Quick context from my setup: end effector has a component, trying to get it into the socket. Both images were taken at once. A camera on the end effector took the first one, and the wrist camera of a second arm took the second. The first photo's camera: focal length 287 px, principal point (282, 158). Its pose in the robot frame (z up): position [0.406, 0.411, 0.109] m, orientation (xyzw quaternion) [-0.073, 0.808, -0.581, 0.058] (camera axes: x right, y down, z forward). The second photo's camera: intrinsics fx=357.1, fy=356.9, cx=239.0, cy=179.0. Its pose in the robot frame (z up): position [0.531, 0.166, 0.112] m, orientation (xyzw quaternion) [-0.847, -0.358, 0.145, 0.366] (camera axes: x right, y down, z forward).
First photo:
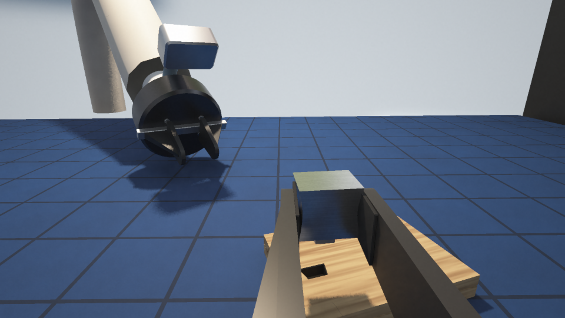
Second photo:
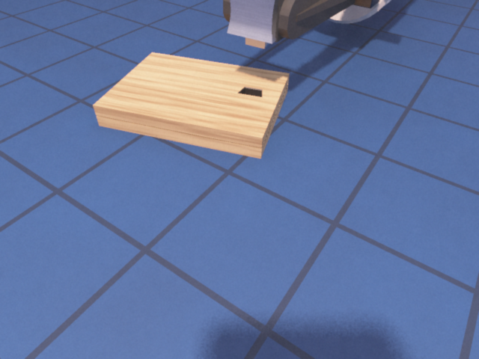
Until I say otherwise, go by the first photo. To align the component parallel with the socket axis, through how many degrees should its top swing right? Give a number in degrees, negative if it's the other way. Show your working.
Tip at (323, 239)
20 mm back along its center line: (325, 198)
If it were straight, that would be at (325, 198)
The difference has a component of 0.0 px right
At about 2.44 px/mm, that's 0.0 / 2.44 = 0.0 mm
Its top leans asin(0.0 / 20) = 0° that way
So: 0
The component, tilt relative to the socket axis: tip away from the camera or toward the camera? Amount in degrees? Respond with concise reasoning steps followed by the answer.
If it were straight, the component would be seen about 56° from end-on
It's seen about 56° from end-on
Its top leans 56 - 56 = 0°
So: 0°
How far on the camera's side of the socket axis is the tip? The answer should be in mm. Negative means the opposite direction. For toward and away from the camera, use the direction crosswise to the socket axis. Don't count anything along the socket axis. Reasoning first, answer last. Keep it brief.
The first photo: tip at (323, 239), socket at (314, 271)
The second photo: tip at (257, 44), socket at (251, 91)
Let g be the gap along the axis, d the offset away from the first photo's camera, and s the offset to the right in the first photo
s ≈ 3.4 mm
In the first photo it looks 13.2 mm out along the axis: 0.77 g + 0.64 d - 0.01 s = 13.2
In the second photo it looks 23.7 mm out along the axis: 0.87 g - 0.38 d + 0.32 s = 23.7
Solving: g = 23.0 mm, d = -6.9 mm
So: +6.9
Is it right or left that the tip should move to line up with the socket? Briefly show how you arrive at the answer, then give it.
Tip at (323, 239), socket at (314, 271)
Gap along the axis ≈ 23.0 mm
Pushed straight in, it lands at (321, 282)
Its miss has a component of 7.3 px right
Scale that way ≈ 2.13 px/mm
Offset = 7.3 / 2.13 = 3.4 mm
So: Left
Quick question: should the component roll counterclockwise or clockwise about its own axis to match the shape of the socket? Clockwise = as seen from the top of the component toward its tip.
Counterclockwise
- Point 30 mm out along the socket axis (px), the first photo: (316, 217)
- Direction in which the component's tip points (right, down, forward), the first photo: [0.01, 0.95, 0.32]
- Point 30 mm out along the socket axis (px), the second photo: (254, 36)
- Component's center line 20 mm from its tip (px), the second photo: (259, 3)
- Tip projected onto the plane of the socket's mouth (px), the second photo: (255, 84)
